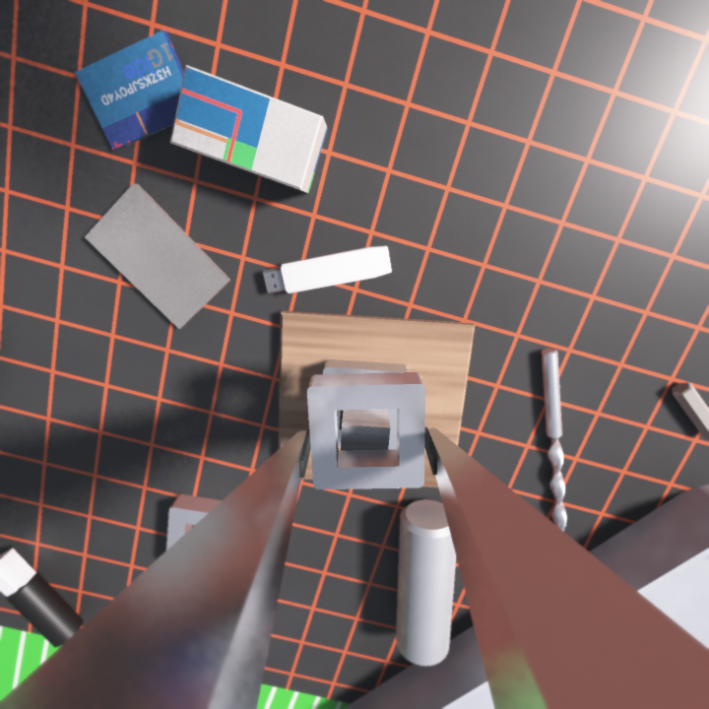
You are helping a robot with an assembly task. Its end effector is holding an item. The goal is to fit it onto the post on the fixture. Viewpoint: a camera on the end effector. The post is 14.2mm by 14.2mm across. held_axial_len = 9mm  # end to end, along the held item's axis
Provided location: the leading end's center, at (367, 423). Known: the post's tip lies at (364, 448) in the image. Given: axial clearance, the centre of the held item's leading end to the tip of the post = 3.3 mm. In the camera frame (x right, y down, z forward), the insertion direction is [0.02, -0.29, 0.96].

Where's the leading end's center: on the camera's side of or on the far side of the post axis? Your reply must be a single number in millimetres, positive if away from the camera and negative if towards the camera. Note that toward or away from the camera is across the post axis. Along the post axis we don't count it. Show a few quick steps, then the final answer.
Leading end at (367, 423), post at (364, 448)
Gap along the axis ≈ 3.3 mm
Pushed straight on, it lands at (366, 418)
Its miss has a component of 29.6 px towards the camera
Scale that way ≈ 3.09 px/mm
Offset = 29.6 / 3.09 = 9.6 mm
Answer: -9.6

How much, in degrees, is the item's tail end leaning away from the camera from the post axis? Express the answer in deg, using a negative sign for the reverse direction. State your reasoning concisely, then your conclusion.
Leading end at (367, 423)
10 mm back along its center line: (367, 440)
If it were straight, that would be at (367, 440)
The difference has a component of 0.0 px away from the camera
At about 3.44 px/mm, that's 0.0 / 3.44 = 0.0 mm
Its tail end leans asin(0.0 / 10) = 0° that way
Answer: 0

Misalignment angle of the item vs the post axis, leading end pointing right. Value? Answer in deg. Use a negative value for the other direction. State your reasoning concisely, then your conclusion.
Leading end at (367, 423)
10 mm back along its center line: (367, 440)
If it were straight, that would be at (367, 440)
The difference has a component of 0.0 px right
At about 3.82 px/mm, that's 0.0 / 3.82 = 0.0 mm
Its tail end leans asin(0.0 / 10) = 0° that way
Answer: 0

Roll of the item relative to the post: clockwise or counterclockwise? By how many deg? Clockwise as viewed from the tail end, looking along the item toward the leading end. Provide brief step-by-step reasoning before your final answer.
Across its leading end, its midline runs from (313, 424) to (420, 422)
Matched to the post, that would run from (313, 420) to (420, 426)
So it's rolled about 5° counterclockwise
Answer: Counterclockwise, 5°

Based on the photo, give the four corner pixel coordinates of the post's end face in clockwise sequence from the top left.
(341, 424), (390, 427), (386, 470), (339, 467)

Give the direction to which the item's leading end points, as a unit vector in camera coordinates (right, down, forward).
[0.02, -0.29, 0.96]
